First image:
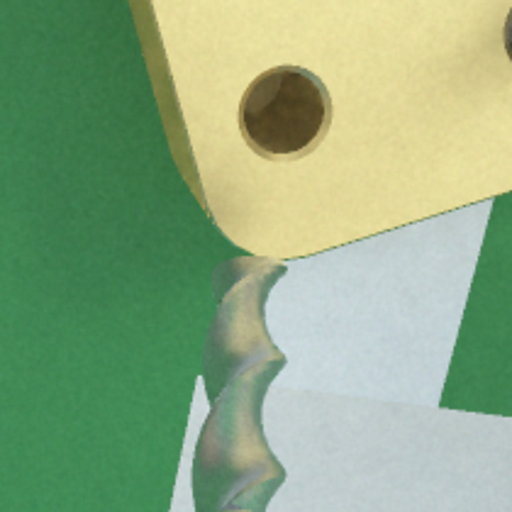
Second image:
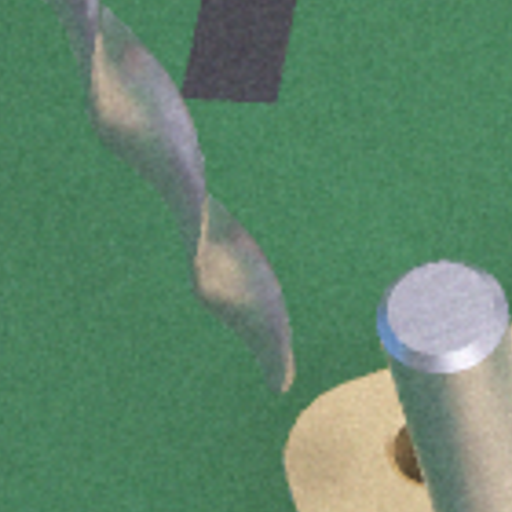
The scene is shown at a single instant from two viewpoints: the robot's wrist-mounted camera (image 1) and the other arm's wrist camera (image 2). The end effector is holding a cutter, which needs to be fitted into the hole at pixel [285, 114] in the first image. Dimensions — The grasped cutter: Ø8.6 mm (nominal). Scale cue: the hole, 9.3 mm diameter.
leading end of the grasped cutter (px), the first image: (249, 271)
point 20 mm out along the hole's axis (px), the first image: (325, 152)
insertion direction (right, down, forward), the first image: [-0.13, -0.42, 0.90]
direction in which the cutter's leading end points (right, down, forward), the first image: [0.07, -0.56, 0.83]
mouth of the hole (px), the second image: (432, 444)
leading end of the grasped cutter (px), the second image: (278, 364)
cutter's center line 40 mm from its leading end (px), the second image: (108, 62)
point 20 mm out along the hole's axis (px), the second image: (406, 350)
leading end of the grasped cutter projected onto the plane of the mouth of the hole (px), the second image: (298, 411)
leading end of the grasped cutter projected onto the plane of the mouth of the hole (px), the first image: (232, 246)
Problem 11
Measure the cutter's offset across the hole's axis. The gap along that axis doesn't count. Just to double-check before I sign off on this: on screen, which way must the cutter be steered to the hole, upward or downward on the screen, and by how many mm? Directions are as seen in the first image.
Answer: Upward, 15.1 mm
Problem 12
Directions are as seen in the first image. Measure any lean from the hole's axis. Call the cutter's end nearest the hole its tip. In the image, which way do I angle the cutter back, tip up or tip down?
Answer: Tip down
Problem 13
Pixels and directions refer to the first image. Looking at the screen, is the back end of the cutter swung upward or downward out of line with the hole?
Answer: downward
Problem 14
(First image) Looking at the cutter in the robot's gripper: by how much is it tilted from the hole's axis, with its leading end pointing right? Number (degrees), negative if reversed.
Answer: 11
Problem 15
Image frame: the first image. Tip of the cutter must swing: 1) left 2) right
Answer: 1
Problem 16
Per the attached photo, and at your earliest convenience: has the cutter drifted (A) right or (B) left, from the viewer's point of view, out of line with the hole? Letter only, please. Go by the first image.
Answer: B
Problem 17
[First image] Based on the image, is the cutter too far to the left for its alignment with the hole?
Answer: Yes
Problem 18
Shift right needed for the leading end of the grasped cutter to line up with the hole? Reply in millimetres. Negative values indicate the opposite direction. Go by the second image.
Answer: 13.1
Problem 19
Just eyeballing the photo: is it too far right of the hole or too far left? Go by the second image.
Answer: It's too far left.
